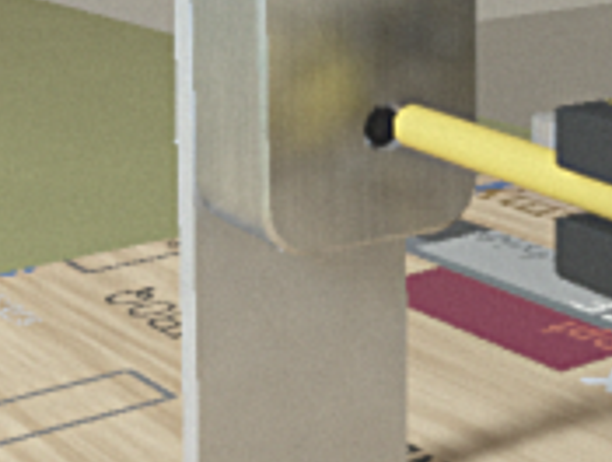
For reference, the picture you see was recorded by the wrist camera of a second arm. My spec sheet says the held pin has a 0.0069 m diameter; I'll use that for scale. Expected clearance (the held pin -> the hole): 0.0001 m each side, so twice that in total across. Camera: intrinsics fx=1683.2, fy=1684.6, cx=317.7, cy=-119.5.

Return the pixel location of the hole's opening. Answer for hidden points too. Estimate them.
[385, 127]
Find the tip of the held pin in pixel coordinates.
[411, 125]
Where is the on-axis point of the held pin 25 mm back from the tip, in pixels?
[500, 155]
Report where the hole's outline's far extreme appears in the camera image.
[401, 132]
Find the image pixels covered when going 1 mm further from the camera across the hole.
4.8
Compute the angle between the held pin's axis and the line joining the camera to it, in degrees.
35 degrees
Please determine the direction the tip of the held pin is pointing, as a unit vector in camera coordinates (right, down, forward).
[-0.50, -0.06, 0.86]
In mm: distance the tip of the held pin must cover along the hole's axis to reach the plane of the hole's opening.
8.1 mm
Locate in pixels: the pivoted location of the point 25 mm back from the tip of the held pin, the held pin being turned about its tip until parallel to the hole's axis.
[500, 155]
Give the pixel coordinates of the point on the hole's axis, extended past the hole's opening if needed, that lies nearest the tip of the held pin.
[411, 136]
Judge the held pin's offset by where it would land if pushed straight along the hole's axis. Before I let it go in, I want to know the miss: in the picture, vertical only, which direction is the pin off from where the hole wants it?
Up
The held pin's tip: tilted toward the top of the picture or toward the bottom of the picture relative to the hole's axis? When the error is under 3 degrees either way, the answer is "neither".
neither
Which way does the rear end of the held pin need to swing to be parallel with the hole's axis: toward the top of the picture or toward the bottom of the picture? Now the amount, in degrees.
0 degrees
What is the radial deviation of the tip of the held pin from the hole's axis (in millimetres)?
1.8 mm
